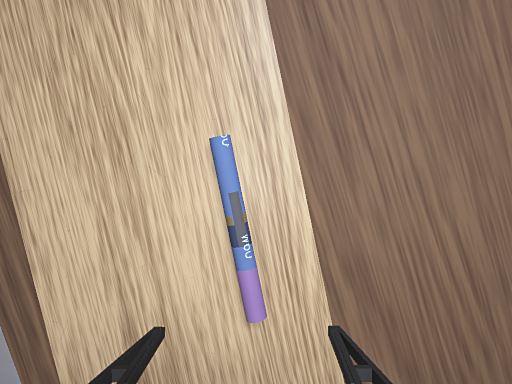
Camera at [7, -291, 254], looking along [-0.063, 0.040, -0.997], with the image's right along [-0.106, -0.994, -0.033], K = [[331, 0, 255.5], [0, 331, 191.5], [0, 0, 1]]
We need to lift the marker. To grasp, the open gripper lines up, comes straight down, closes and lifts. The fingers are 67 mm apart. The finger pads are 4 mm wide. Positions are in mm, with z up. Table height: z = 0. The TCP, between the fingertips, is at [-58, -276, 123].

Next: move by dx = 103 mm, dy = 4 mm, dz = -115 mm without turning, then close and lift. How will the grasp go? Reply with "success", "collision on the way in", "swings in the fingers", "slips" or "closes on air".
closes on air

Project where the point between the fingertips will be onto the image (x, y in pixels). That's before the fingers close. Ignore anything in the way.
[235, 120]
